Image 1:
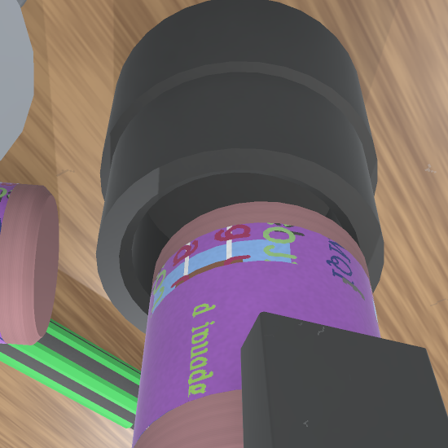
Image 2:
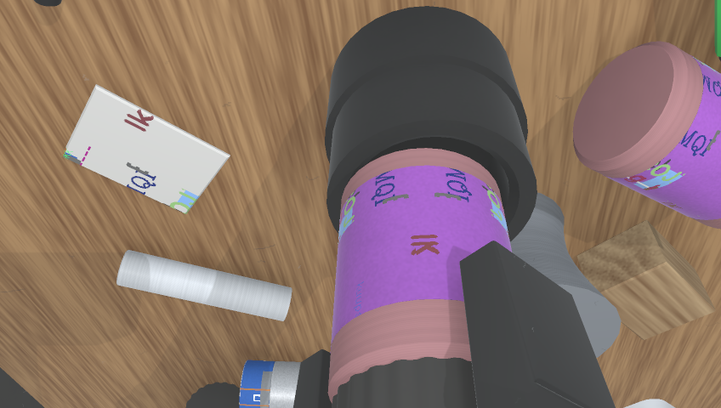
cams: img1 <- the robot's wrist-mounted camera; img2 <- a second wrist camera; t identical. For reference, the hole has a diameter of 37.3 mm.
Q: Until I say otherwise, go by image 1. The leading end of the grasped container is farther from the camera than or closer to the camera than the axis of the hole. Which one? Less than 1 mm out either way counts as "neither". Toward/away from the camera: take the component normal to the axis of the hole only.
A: farther
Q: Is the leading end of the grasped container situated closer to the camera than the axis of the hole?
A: no
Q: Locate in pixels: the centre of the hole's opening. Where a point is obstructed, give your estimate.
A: (238, 267)
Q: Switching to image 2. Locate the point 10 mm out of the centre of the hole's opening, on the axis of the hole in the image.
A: (433, 235)
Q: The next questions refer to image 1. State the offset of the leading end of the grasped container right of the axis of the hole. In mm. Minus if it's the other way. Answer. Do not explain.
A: 3.5
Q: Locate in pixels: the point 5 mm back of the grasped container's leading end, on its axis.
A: (259, 299)
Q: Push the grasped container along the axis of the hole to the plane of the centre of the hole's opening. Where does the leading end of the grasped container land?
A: (259, 272)
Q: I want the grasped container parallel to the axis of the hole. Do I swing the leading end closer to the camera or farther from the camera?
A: closer
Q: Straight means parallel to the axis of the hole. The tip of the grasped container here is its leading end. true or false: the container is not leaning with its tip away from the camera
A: false
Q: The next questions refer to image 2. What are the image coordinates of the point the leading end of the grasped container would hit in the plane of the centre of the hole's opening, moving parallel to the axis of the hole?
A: (419, 196)
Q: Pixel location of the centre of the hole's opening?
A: (430, 204)
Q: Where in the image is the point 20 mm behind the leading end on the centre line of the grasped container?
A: (423, 271)
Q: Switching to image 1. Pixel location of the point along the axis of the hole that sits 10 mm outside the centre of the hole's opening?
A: (239, 309)
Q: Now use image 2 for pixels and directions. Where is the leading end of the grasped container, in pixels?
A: (419, 201)
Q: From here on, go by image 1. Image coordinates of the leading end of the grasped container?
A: (259, 279)
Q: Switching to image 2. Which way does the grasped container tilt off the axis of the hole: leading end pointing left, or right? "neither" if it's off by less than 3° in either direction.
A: neither
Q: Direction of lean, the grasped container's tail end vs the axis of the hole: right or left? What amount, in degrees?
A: 0°
